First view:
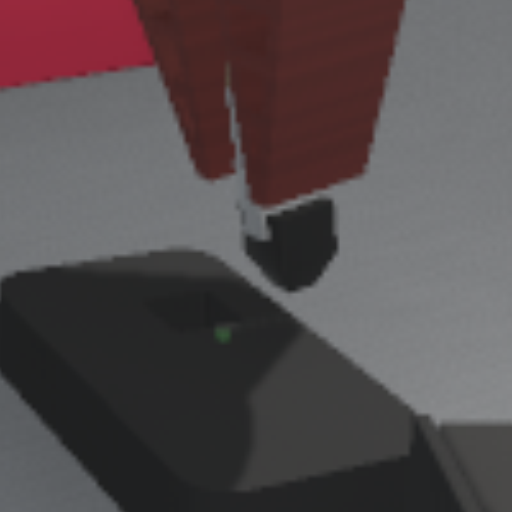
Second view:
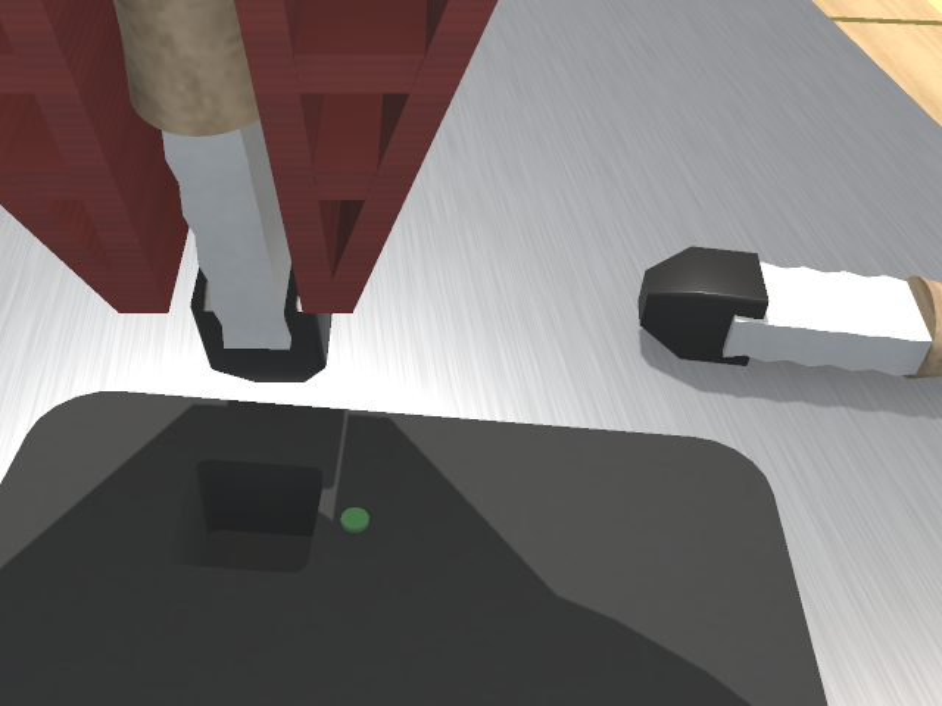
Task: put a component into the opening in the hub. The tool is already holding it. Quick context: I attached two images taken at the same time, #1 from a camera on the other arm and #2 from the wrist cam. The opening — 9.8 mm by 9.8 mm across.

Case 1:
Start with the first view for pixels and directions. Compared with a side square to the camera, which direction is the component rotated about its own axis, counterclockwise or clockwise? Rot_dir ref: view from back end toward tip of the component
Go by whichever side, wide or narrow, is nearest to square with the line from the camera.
counterclockwise
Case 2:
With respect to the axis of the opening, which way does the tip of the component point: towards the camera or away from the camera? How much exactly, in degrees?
away, 3 degrees
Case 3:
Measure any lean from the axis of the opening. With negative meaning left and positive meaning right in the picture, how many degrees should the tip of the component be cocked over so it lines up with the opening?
-11°
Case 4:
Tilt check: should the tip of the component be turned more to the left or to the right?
left
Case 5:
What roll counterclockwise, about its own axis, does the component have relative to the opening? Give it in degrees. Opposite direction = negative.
3
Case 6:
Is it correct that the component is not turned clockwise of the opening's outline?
Yes
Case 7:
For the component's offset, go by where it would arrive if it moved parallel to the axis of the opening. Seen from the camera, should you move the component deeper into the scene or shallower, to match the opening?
Shallower
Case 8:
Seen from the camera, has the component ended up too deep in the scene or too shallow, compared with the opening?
Too deep
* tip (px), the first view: (293, 283)
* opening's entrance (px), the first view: (192, 310)
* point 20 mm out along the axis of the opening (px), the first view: (204, 158)
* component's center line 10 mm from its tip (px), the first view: (286, 212)
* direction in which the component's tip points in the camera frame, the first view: [0.15, 0.82, 0.56]
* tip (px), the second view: (282, 361)
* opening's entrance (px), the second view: (248, 513)
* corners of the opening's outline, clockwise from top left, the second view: (198, 458), (326, 468), (305, 574), (162, 563)
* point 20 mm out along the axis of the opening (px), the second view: (222, 295)
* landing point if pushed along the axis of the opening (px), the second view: (283, 375)
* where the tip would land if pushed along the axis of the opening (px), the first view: (292, 293)
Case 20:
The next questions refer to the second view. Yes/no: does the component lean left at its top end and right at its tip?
yes
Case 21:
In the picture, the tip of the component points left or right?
right
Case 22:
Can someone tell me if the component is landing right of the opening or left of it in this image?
It's landing right of it.
